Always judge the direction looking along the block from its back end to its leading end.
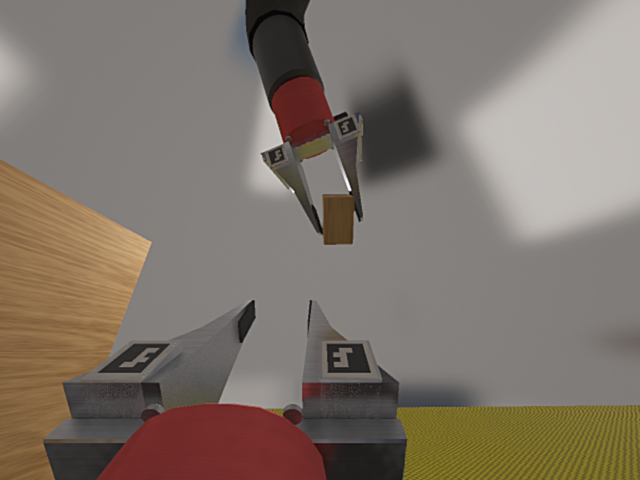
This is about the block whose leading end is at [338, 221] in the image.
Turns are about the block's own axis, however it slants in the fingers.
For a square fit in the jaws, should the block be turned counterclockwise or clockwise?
Clockwise
